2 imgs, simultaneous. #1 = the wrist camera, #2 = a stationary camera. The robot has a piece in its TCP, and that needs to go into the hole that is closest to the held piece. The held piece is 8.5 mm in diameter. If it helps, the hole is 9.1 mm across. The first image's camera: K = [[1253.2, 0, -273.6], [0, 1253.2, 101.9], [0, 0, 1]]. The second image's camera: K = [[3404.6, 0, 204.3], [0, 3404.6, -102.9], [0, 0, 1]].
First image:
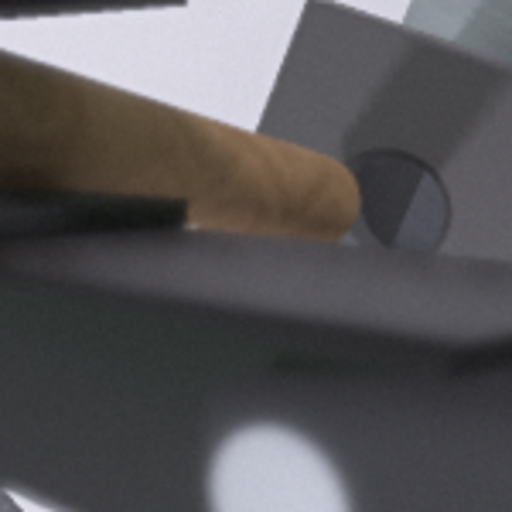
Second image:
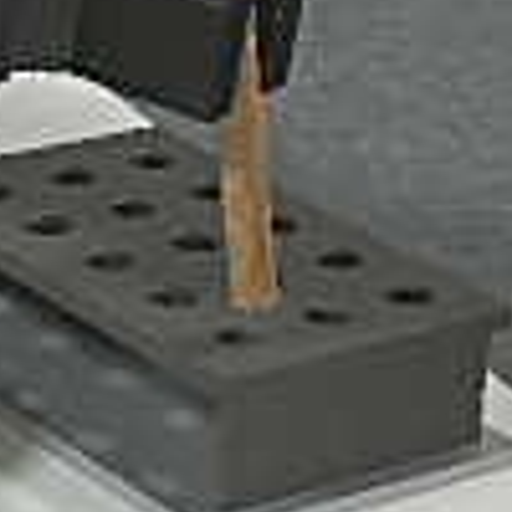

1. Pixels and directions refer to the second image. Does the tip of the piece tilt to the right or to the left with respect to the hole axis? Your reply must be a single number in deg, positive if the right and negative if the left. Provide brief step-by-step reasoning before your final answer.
Tip at (255, 301)
30 mm back along its center line: (242, 156)
If it were straight, that would be at (267, 150)
The difference has a component of 24.8 px to the left
At about 5.42 px/mm, that's 24.8 / 5.42 = 4.6 mm
Its back end leans asin(4.6 / 30) = 9° that way, so its tip points to the right
Answer: 9
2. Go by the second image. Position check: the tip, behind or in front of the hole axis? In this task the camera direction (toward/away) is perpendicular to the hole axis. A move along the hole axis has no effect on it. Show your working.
The second image: tip at (255, 301), hole at (240, 334)
The first image: tip at (311, 201), hole at (386, 208)
Let g be the gap along the axis, d the offset away from the second image's camera, and s the offset to the right in the second image
s ≈ 2.2 mm
In the second image it looks 6.4 mm out along the axis: 0.92 g + 0.39 d = 6.4
In the first image it looks -1.3 mm across the axis (down is positive): 0.95 d + 0.3 s = -1.3
Solving: g = 7.8 mm, d = -2.1 mm
Answer: in front
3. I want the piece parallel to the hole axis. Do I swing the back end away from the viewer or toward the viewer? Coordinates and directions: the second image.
away
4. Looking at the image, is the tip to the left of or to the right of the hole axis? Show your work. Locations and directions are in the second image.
Tip at (255, 301), hole at (240, 334)
Gap along the axis ≈ 7.8 mm
Pushed straight in, it lands at (252, 339)
Its miss has a component of 11.8 px to the right
Scale that way ≈ 5.31 px/mm
Offset = 11.8 / 5.31 = 2.2 mm
Answer: right
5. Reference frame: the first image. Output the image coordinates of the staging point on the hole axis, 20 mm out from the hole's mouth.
(269, 220)
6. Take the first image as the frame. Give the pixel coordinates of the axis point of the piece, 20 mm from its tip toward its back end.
(205, 173)
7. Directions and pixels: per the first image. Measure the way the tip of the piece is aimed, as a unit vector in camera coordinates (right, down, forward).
[0.72, 0.16, 0.67]
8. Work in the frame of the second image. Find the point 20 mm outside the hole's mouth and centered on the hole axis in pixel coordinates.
(248, 235)
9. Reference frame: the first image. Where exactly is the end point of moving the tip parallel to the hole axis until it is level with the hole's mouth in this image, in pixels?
(354, 198)
